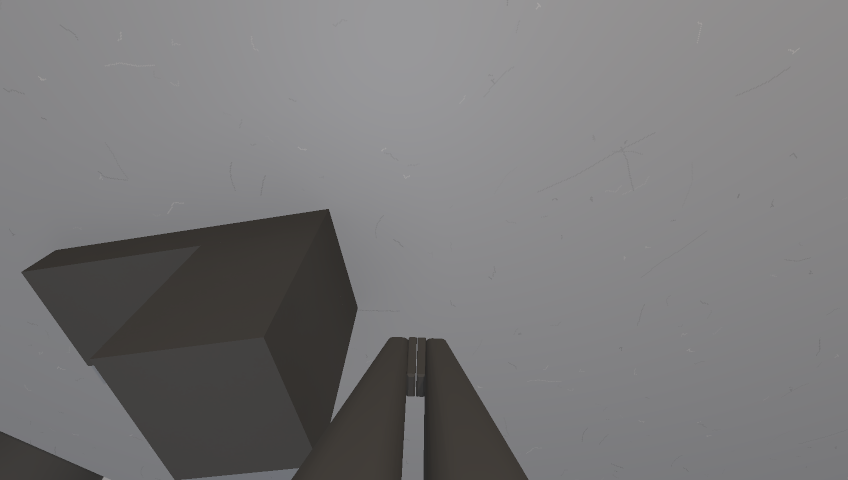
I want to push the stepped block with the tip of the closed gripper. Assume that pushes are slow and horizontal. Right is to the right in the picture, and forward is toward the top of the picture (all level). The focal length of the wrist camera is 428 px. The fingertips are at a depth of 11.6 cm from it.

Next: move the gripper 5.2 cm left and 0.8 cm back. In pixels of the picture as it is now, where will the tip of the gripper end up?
[231, 367]

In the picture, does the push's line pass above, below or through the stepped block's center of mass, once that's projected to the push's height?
Through it

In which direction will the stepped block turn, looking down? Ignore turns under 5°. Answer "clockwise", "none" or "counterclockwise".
none

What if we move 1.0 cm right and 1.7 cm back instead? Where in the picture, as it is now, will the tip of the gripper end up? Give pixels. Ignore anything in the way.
[452, 391]
